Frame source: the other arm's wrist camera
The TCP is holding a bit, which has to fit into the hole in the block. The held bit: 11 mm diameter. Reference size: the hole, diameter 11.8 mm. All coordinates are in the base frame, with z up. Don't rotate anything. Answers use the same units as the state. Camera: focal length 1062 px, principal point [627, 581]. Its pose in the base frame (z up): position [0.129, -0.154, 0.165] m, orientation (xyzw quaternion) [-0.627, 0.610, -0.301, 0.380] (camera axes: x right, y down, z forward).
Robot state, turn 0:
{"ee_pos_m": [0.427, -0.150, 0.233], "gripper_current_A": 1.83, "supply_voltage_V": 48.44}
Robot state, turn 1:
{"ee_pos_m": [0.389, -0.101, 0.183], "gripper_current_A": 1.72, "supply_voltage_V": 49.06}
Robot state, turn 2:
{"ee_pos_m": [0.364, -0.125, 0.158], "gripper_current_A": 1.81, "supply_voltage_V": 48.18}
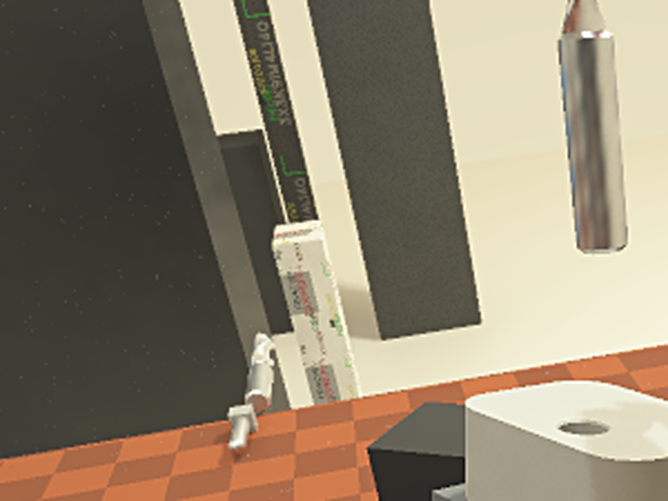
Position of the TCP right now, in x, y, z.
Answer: [0.364, -0.125, 0.158]
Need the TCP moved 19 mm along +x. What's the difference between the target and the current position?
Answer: [0.019, 0.000, 0.000]
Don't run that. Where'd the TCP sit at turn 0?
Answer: [0.427, -0.150, 0.233]
